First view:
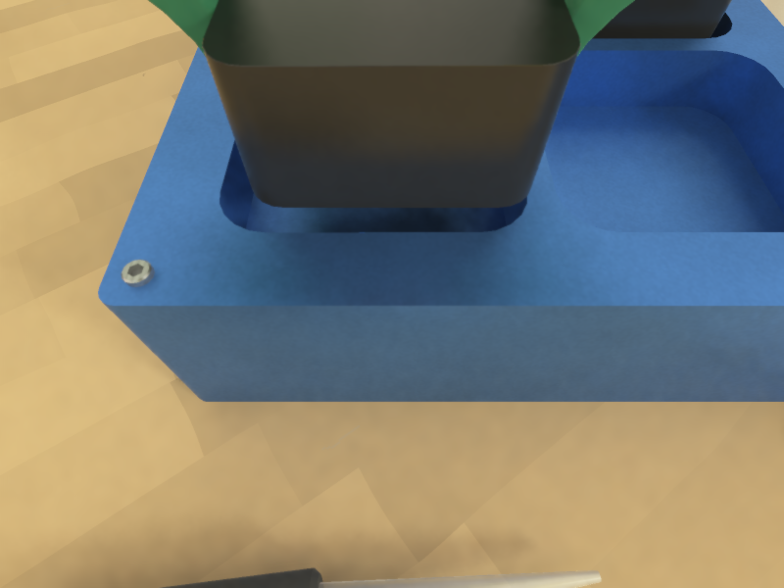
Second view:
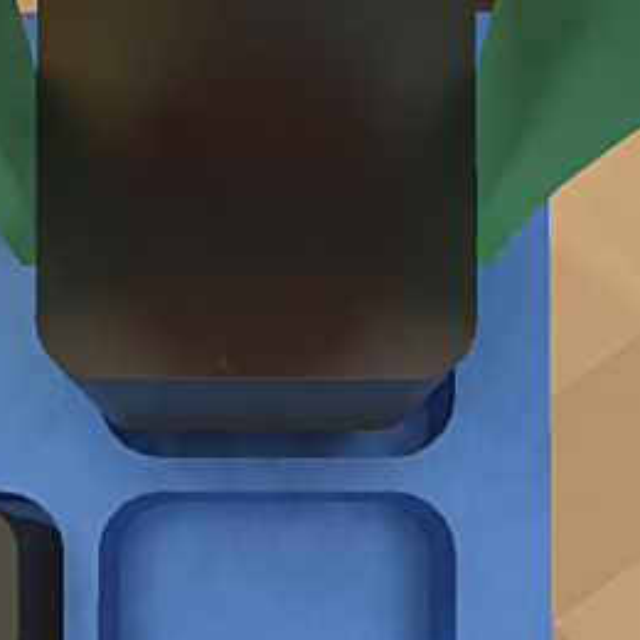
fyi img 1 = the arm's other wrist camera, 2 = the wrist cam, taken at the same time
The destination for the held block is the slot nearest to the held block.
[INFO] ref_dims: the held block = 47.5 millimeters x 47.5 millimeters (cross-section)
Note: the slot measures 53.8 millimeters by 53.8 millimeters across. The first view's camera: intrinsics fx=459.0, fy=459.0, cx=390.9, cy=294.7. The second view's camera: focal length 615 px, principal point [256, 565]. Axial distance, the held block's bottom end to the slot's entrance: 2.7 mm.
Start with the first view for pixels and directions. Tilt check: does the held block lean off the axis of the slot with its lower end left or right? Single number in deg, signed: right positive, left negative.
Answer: 0
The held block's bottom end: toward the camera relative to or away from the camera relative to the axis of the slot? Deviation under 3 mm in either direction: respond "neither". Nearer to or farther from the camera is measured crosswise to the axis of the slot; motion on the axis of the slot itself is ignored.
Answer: neither
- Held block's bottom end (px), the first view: [391, 115]
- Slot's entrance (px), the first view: [375, 126]
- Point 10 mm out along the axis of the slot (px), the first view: [373, 79]
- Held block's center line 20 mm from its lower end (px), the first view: [391, 3]
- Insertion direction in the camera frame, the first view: [0.00, 0.54, 0.84]
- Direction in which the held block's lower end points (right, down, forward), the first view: [0.00, 0.54, 0.84]
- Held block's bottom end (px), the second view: [256, 269]
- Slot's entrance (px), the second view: [276, 280]
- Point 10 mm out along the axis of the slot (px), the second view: [279, 244]
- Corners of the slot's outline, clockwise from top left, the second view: [99, 104], [454, 104], [455, 457], [98, 457]
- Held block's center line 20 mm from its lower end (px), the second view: [256, 183]
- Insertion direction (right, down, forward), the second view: [0.00, 0.01, 1.00]
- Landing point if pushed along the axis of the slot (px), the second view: [256, 278]
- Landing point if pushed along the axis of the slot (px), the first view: [391, 127]
